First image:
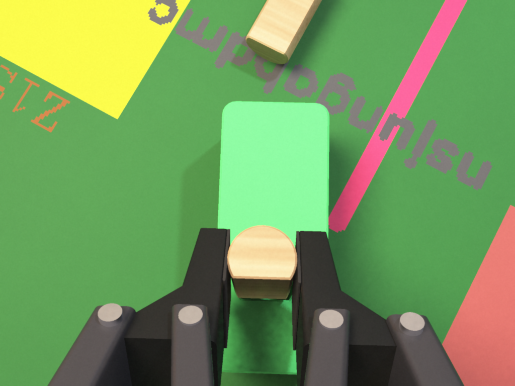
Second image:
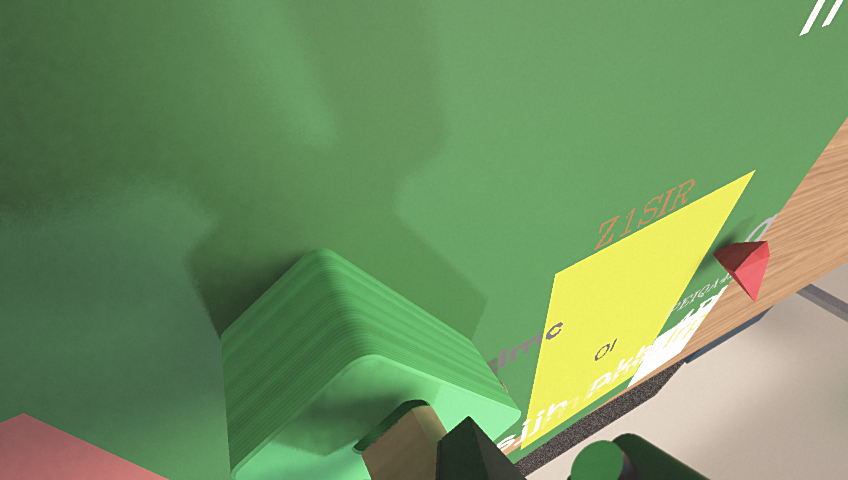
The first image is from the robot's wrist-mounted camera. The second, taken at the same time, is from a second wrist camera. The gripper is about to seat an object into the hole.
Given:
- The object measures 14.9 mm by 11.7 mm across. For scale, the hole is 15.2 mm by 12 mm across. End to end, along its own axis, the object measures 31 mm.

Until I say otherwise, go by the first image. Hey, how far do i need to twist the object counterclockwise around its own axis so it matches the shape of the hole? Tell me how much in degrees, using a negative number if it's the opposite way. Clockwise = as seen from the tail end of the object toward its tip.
0

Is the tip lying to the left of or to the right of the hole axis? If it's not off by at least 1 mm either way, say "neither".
neither

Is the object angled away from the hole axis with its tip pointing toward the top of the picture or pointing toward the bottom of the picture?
Down
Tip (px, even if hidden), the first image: (262, 282)
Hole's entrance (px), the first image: (265, 282)
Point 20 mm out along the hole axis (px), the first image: (265, 278)
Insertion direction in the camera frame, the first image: [0.01, 0.18, 0.98]
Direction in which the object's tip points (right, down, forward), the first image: [0.01, 0.29, 0.96]
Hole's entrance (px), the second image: (392, 427)
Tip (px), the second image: (397, 429)
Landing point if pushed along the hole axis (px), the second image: (395, 424)
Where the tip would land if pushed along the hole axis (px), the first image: (262, 282)

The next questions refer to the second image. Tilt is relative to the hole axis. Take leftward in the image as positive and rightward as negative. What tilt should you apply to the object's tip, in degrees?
-3°

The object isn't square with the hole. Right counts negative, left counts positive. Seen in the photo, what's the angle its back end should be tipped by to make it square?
3°
